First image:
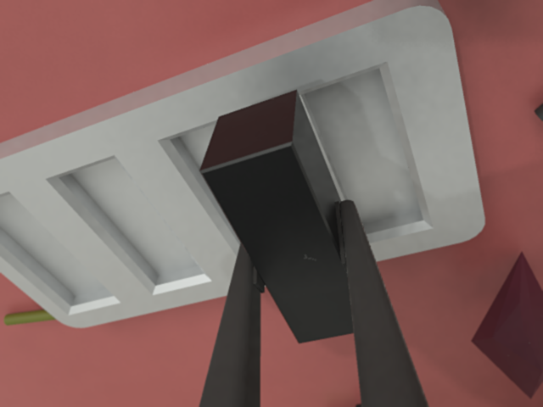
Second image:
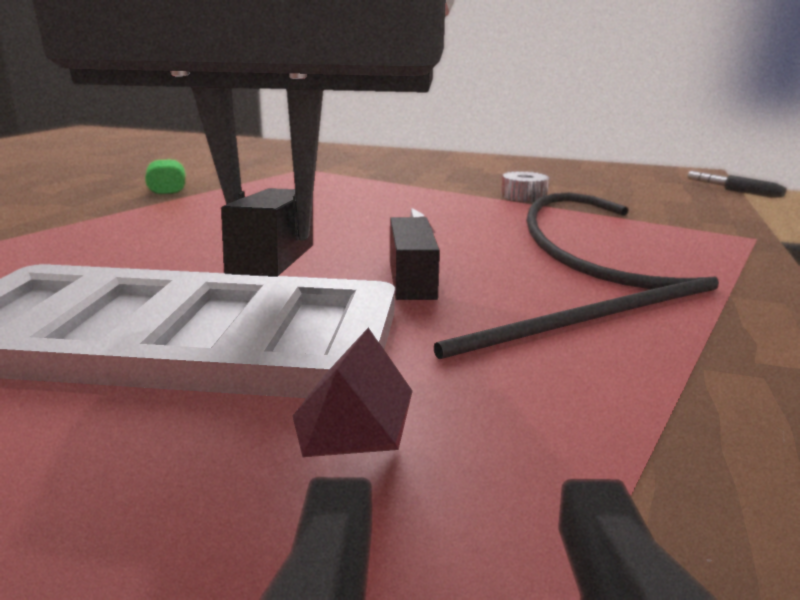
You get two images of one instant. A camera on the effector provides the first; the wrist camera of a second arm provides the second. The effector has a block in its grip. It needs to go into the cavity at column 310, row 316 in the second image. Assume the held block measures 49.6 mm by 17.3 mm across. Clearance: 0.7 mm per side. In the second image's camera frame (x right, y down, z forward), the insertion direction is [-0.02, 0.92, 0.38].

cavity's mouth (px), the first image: [369, 168]
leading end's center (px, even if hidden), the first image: [299, 195]
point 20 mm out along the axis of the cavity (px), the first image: [378, 223]
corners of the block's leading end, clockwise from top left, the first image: [221, 116], [295, 91], [363, 261], [302, 275]
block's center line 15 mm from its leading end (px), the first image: [297, 238]
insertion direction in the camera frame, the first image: [0.04, -0.68, 0.74]
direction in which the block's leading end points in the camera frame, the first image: [0.08, -0.60, 0.80]
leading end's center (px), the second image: [273, 259]
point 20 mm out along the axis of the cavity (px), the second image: [308, 260]
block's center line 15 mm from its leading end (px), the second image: [272, 216]
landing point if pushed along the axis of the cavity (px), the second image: [275, 302]
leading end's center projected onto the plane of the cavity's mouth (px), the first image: [299, 153]

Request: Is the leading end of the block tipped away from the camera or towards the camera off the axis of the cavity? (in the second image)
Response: towards

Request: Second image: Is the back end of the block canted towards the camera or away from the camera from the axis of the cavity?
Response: away

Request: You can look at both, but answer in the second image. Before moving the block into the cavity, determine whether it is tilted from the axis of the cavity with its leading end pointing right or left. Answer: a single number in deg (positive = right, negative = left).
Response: -1.8

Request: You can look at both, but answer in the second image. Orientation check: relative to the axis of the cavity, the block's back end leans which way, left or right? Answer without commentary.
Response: right

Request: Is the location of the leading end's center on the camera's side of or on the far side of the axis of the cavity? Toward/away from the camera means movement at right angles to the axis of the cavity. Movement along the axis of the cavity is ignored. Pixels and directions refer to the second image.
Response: far side

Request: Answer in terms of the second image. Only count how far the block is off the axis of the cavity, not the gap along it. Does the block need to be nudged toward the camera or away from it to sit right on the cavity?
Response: Toward it

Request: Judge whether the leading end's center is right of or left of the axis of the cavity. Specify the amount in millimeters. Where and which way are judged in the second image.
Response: 11.7 mm left

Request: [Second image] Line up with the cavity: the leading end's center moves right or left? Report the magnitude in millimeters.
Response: 11.7 mm right
